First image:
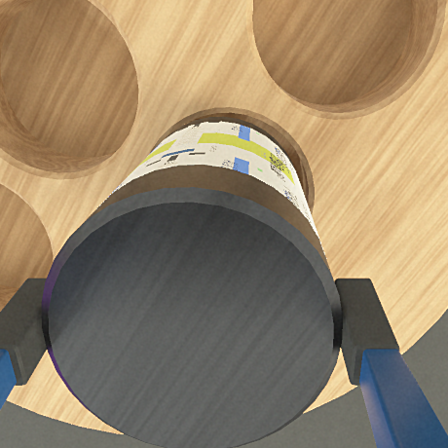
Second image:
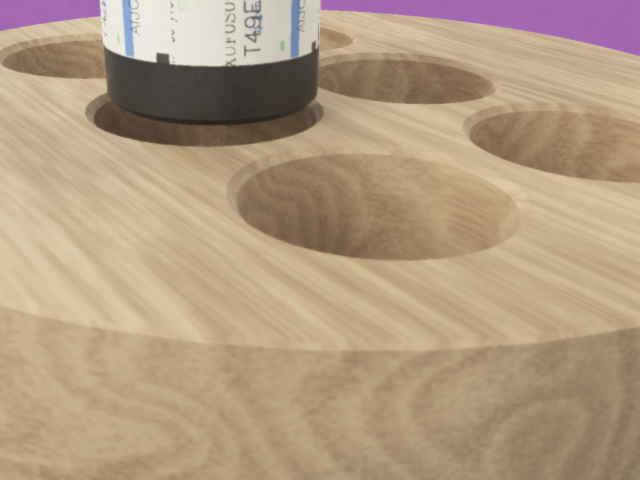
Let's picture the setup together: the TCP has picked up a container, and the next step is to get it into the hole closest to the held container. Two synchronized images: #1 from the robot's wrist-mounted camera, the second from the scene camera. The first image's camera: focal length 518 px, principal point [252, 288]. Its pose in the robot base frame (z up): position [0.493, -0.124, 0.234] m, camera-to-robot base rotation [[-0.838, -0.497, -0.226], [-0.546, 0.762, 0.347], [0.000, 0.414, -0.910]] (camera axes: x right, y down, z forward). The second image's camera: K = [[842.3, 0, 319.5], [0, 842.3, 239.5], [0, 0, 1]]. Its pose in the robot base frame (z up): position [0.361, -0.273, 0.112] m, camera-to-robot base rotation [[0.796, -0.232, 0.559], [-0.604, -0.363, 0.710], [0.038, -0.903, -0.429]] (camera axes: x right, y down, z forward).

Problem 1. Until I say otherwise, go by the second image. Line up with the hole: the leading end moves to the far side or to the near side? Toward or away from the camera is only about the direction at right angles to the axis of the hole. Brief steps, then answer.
The second image: leading end at [214, 96], hole at [206, 107]
The first image: leading end at [221, 197], hole at [227, 198]
Let g be the gap along the axis, d the offset away from the second image's camera, and s the offset to the right in the second image
s ≈ 2.1 mm
In the second image it looks 3.1 mm out along the axis: 0.96 g + 0.29 d = 3.1
In the first image it looks -2.3 mm across the axis (right is positive): -0.79 d - 0.61 s = -2.3
Solving: g = 2.8 mm, d = 1.3 mm
Answer: near side

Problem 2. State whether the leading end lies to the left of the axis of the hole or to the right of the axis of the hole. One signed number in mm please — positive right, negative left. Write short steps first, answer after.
Leading end at [214, 96], hole at [206, 107]
Gap along the axis ≈ 2.9 mm
Pushed straight in, it lands at [214, 106]
Its miss has a component of 7.8 px right
Scale that way ≈ 3.66 px/mm
Offset = 7.8 / 3.66 = 2.1 mm
Answer: +2.1

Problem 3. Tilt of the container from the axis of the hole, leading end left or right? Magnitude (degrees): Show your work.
Leading end at [214, 96]
20 mm back along its center line: [212, 22]
If it were straight, that would be at [212, 22]
The difference has a component of 0.4 px left
At about 3.81 px/mm, that's 0.4 / 3.81 = 0.1 mm
Its rear end leans asin(0.1 / 20) = 0° that way
Answer: 0°
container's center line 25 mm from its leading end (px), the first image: [217, 217]
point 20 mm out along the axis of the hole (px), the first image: [225, 213]
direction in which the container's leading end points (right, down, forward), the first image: [0.00, -0.42, 0.91]
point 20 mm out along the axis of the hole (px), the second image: [205, 34]
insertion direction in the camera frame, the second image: [-0.04, 0.90, 0.43]
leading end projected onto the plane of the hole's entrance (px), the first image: [222, 195]
